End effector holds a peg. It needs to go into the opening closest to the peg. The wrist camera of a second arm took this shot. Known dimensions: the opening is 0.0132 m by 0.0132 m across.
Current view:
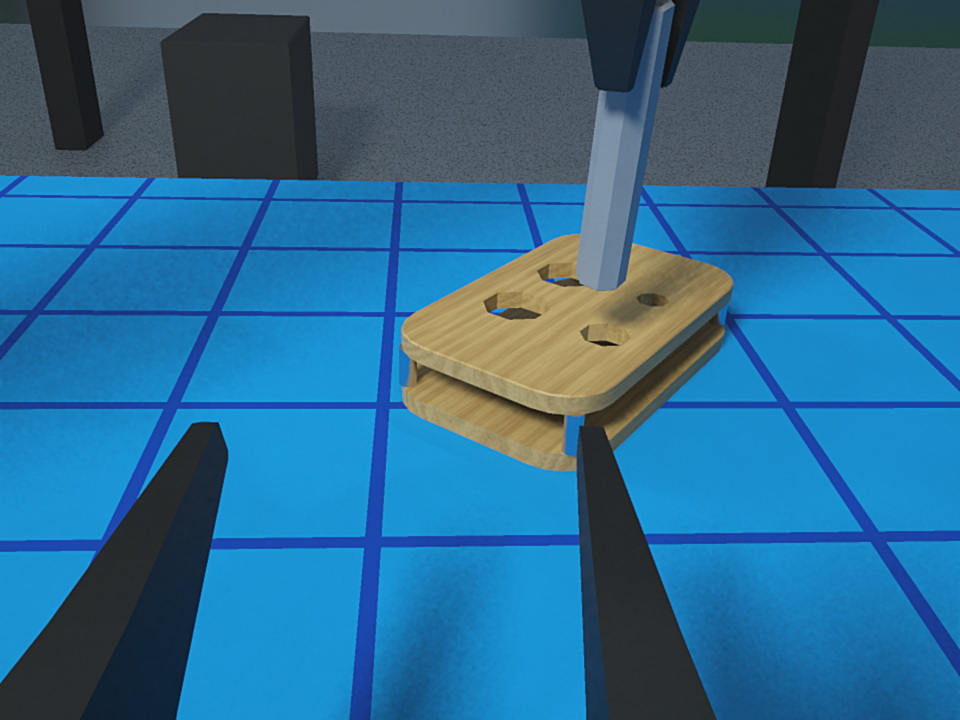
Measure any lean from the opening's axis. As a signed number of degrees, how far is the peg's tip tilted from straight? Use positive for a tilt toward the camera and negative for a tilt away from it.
-12°

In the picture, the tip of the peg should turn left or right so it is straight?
right

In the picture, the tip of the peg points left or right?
left

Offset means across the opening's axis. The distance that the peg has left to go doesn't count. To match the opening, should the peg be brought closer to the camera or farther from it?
Farther

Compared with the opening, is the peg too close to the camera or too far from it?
Too close

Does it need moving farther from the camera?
Yes.

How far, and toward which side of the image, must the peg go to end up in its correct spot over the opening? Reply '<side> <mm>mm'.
right 3.0mm

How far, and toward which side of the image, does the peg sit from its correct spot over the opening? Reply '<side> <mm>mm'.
left 3.0mm

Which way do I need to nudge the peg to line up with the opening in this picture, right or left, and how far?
Right, 3.0 mm
